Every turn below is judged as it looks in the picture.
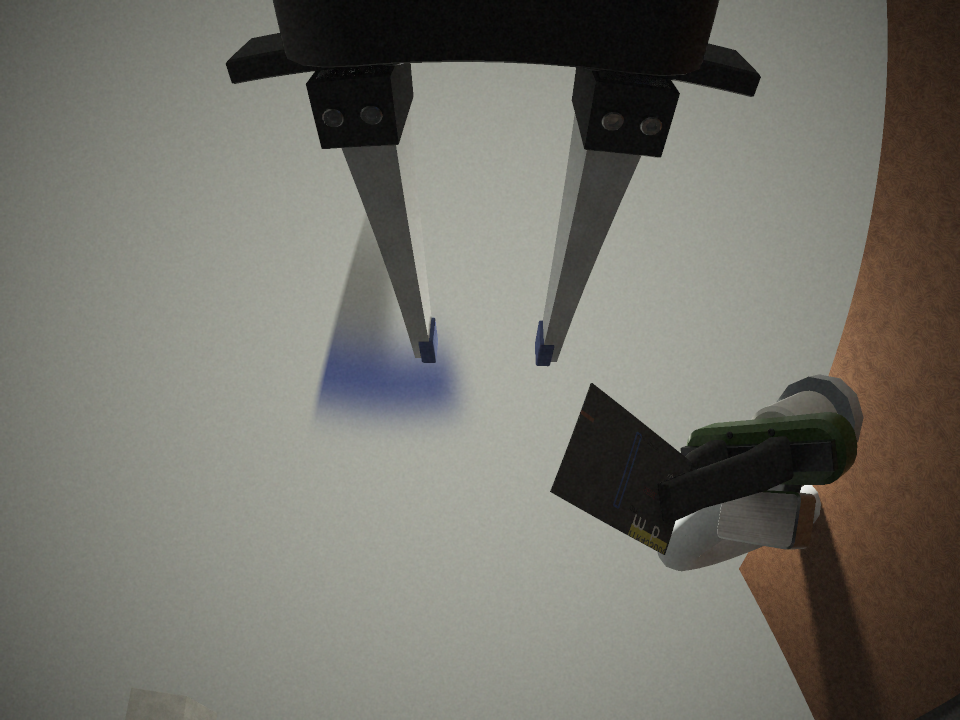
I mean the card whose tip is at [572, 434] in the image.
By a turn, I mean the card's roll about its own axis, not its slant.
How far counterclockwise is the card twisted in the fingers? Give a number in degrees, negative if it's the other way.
6.0
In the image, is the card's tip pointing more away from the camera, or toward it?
toward
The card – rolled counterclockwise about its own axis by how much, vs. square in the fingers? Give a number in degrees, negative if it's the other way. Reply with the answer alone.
6.0
